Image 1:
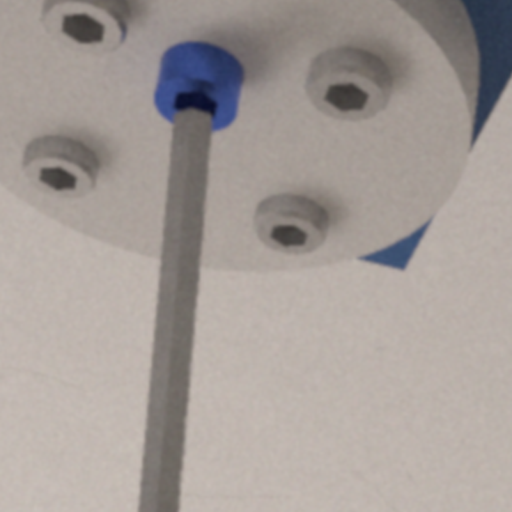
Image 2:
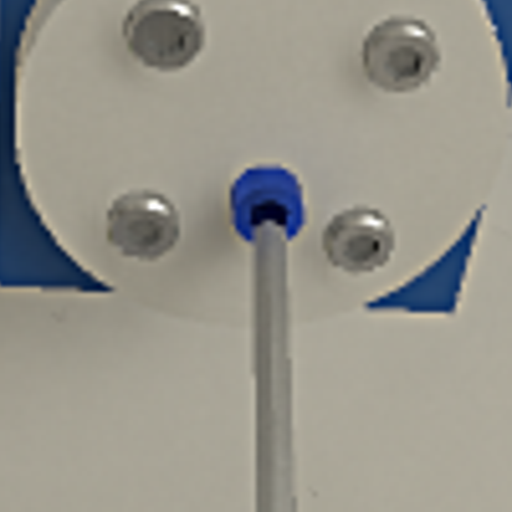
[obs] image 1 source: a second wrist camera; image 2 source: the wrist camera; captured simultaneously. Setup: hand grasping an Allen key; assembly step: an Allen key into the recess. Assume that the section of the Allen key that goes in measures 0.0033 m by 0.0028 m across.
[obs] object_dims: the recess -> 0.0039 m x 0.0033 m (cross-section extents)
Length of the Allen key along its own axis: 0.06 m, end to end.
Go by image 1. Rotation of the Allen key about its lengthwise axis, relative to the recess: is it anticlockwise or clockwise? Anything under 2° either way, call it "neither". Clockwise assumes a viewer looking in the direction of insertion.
Anticlockwise
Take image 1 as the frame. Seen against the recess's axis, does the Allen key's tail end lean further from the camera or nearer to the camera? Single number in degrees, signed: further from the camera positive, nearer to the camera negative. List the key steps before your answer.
Tip at [193, 117]
30 mm back along its center line: [160, 495]
If it were straight, that would be at [125, 472]
The difference has a component of 19.9 px further from the camera
At about 5.75 px/mm, that's 19.9 / 5.75 = 3.5 mm
Its tail end leans asin(3.5 / 30) = 7° that way, so its tip points nearer to the camera
Final answer: +7
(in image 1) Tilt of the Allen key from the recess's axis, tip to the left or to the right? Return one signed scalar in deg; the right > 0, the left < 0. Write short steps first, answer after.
Tip at [193, 117]
30 mm back along its center line: [160, 495]
If it were straight, that would be at [125, 472]
The difference has a component of 38.9 px to the right
At about 14.06 px/mm, that's 38.9 / 14.06 = 2.8 mm
Its tail end leans asin(2.8 / 30) = 5° that way, so its tip points to the left
Final answer: -5
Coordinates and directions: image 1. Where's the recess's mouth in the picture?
[195, 105]
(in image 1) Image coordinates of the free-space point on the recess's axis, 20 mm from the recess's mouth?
[152, 333]
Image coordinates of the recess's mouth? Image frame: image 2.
[269, 216]
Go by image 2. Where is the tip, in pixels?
[269, 234]
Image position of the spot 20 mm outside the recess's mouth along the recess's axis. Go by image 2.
[291, 362]
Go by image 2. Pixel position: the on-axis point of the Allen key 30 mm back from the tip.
[274, 432]
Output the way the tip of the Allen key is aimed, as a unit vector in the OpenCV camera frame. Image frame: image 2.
[-0.07, -0.63, 0.77]
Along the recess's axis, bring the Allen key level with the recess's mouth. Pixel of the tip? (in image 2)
[268, 223]
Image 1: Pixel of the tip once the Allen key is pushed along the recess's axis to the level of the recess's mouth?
[197, 99]
